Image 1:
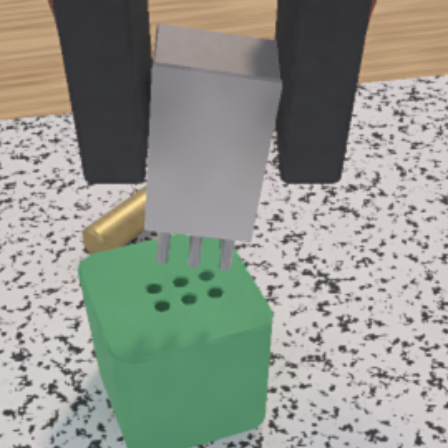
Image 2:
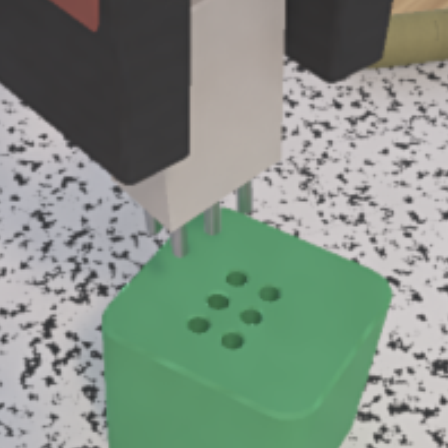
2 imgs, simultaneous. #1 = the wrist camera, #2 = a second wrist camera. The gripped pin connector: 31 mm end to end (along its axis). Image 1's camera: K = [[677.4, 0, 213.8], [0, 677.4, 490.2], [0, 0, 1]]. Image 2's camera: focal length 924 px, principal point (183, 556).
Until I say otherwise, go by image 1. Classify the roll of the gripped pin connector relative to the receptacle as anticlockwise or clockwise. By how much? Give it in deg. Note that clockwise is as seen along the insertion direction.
Clockwise, 20 degrees
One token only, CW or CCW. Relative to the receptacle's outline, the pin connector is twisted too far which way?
CW
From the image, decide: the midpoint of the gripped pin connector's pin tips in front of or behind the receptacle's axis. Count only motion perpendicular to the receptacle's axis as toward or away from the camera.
In front
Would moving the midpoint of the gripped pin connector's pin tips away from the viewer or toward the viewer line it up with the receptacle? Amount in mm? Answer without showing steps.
Away, 5.6 mm
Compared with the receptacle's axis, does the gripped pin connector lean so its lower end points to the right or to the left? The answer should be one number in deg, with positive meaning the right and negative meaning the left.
-8
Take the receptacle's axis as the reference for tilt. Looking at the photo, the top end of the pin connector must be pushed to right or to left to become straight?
left
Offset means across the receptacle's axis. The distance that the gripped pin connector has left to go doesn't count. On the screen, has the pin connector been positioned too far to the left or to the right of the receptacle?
It has been positioned too far to the right.
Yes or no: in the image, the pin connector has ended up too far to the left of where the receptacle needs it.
No
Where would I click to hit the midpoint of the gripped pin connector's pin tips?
(193, 253)
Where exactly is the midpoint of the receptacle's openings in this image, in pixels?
(184, 289)
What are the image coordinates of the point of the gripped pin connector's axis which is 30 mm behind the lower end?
(217, 56)
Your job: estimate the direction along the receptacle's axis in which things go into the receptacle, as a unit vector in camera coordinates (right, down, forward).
[0.01, 0.56, 0.83]
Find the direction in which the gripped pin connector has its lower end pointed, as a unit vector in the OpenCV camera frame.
[-0.13, 0.55, 0.82]
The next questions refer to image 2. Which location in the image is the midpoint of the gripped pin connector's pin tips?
(199, 217)
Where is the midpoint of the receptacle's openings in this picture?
(234, 307)
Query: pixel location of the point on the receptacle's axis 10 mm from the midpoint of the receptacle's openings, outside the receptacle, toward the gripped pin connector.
(241, 247)
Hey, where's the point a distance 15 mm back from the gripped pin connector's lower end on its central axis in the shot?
(191, 112)
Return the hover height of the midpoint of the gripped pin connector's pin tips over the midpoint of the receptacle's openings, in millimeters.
11.9 mm
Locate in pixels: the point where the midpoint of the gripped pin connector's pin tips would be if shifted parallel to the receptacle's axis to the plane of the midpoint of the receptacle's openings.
(195, 291)
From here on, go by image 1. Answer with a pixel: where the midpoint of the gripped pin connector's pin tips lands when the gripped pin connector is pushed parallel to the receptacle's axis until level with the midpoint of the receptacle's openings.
(196, 309)
